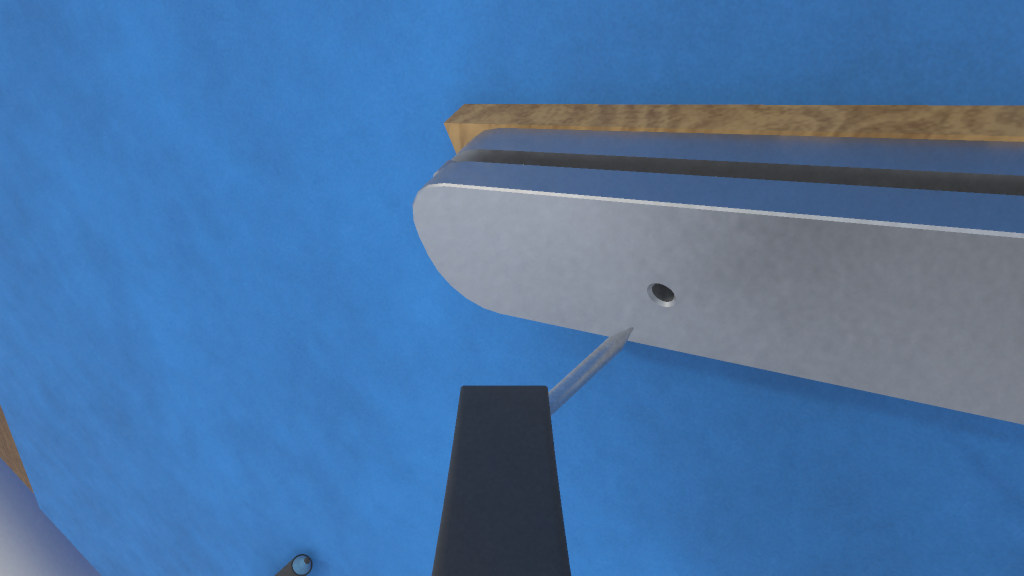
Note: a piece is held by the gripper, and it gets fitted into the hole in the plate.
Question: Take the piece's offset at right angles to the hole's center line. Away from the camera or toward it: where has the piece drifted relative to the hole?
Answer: Toward it
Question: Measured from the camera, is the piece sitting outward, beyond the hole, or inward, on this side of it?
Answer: Inward
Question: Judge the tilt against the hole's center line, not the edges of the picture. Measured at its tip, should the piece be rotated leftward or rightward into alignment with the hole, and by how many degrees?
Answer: Leftward, 12°
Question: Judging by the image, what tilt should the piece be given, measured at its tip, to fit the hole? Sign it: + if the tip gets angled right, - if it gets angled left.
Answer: -12°
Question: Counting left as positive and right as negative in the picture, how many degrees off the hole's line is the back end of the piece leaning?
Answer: 12°
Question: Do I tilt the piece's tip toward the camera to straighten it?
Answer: No.
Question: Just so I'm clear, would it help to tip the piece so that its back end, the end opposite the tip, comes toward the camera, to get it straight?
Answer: Yes
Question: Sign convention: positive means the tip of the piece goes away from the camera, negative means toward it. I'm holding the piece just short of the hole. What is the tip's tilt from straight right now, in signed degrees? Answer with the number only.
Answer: -4
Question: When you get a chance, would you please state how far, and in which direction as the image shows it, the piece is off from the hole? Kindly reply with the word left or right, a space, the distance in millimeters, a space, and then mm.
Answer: left 1.0 mm
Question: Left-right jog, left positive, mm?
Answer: -1.0 mm
